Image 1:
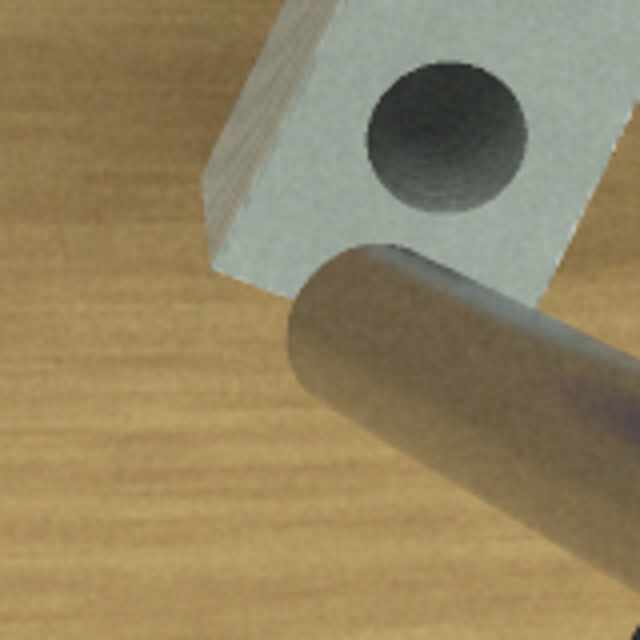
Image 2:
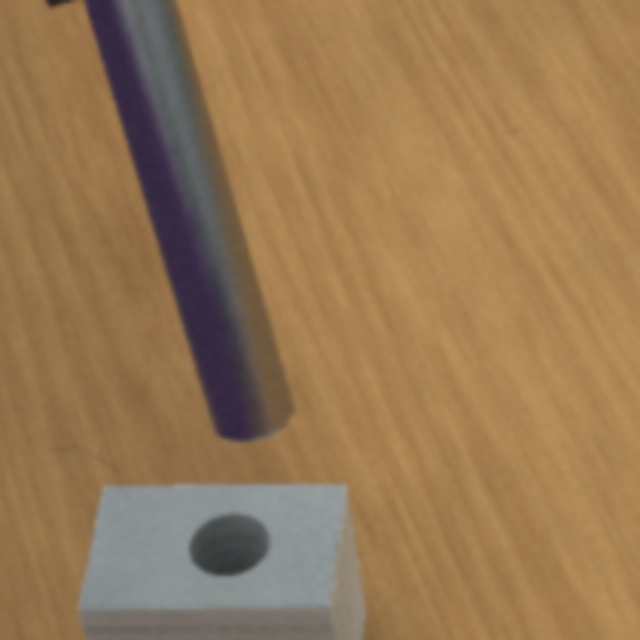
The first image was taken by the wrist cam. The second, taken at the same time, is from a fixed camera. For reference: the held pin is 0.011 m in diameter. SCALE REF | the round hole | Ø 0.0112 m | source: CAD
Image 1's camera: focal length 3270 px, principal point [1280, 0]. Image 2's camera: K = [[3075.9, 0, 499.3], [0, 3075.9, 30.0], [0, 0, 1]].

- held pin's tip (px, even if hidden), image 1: [365, 326]
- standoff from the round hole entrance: 29.0 mm
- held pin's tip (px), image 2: [256, 423]
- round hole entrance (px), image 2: [229, 544]
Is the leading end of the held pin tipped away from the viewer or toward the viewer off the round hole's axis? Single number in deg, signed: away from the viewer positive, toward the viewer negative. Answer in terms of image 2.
-18
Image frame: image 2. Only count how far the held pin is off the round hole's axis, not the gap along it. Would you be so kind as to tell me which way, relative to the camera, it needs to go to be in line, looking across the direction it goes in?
Away from the camera
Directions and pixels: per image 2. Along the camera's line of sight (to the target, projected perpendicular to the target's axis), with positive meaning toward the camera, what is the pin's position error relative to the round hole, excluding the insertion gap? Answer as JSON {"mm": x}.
{"mm": 6.6}
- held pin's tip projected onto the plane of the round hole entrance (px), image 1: [336, 210]
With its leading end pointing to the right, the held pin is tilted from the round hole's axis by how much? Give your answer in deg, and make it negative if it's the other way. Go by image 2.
6
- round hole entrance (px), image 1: [447, 138]
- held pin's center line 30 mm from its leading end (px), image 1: [578, 440]
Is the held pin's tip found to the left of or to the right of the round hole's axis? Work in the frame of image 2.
right
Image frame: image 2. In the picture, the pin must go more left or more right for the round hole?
More left
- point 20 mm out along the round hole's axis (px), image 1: [476, 207]
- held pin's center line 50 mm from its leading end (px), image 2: [153, 77]
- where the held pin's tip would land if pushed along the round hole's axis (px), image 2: [282, 571]
